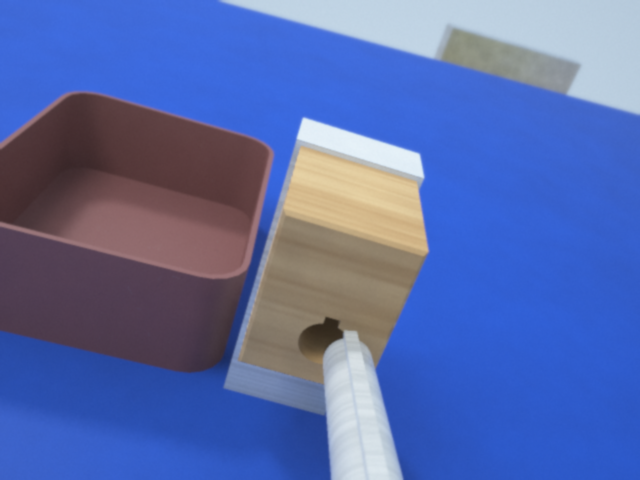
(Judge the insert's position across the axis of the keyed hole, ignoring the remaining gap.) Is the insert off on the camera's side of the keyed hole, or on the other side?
the other side

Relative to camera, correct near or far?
Near

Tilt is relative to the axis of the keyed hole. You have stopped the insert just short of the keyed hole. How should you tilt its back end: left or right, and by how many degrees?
Left, 4.8°

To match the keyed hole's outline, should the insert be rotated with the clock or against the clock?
with

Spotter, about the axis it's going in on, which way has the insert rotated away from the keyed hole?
Counterclockwise

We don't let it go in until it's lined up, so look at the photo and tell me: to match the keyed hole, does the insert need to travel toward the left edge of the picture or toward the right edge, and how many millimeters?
Toward the left edge, 7.2 mm

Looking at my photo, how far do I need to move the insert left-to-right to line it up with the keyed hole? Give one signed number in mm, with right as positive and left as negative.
-7.2 mm

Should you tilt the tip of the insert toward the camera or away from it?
toward

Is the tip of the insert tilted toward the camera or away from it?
away
